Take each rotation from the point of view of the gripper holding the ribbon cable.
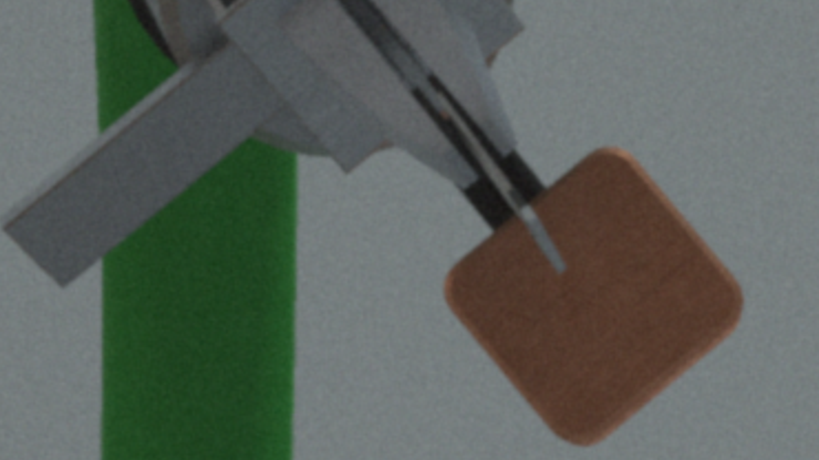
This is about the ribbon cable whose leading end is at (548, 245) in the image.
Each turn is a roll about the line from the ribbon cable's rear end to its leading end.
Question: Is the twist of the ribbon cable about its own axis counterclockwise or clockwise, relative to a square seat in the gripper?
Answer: counterclockwise
